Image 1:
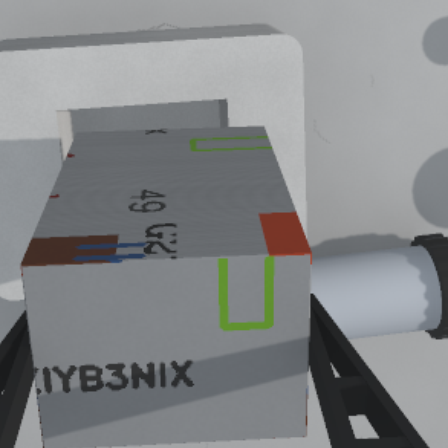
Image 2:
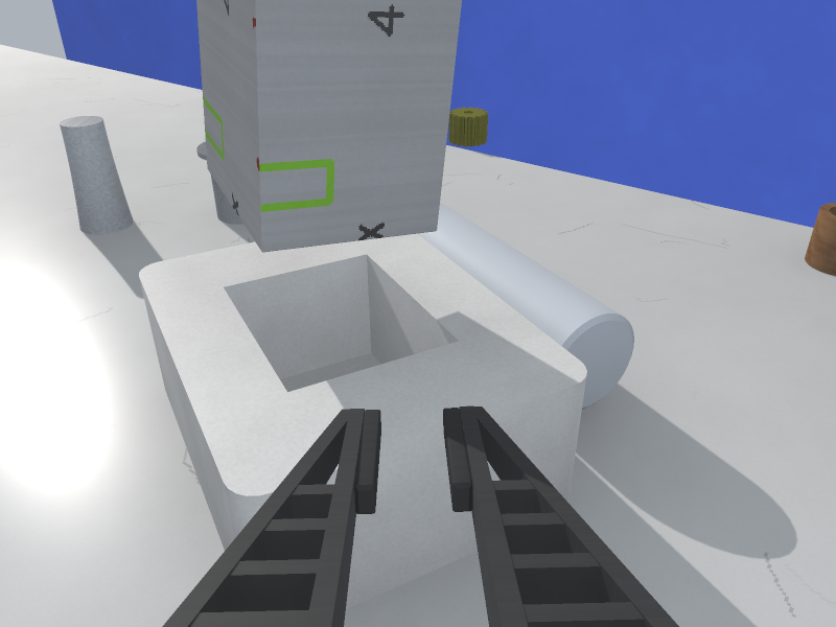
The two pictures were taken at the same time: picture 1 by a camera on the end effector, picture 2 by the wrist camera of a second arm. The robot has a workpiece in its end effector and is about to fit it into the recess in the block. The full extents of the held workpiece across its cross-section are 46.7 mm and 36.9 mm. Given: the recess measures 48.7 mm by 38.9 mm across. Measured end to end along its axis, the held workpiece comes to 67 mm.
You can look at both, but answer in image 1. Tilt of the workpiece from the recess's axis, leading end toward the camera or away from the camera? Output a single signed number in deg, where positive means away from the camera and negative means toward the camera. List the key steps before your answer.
Leading end at (173,196)
50 mm back along its center line: (172,301)
If it were straight, that would be at (180,280)
The difference has a component of 20.8 px away from the camera
At about 4.81 px/mm, that's 20.8 / 4.81 = 4.3 mm
Its rear end leans asin(4.3 / 50) = 5° that way, so its leading end points toward the camera
=> -5
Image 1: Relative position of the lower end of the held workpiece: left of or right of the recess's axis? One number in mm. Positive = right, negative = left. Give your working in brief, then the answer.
Leading end at (173,196), recess at (147,169)
Gap along the axis ≈ 25.5 mm
Pushed straight in, it lands at (171,168)
Its miss has a component of 24.0 px right
Scale that way ≈ 3.43 px/mm
Offset = 24.0 / 3.43 = 7.0 mm
=> 7.0
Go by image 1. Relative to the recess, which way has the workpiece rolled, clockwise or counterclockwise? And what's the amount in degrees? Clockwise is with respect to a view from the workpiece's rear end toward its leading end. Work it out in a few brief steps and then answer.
Across its leading end, its midline runs from (82,200) to (263,193)
Matched to the recess, that would run from (82,202) to (263,191)
So it's rolled about 2° clockwise
=> 2 degrees clockwise
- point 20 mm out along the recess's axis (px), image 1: (146,191)
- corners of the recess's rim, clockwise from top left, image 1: (56,110), (227,98), (233,225), (70,238)
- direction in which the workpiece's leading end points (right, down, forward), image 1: [-0.05, -0.33, 0.94]
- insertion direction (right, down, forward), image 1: [-0.08, -0.25, 0.97]
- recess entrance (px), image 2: (333,312)
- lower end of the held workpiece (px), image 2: (314,198)
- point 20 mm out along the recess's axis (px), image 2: (327,233)
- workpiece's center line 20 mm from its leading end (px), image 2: (316,108)
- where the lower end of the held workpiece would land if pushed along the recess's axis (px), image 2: (323,299)
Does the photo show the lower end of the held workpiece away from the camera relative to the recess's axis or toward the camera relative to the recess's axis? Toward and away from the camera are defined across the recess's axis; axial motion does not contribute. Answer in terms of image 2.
away
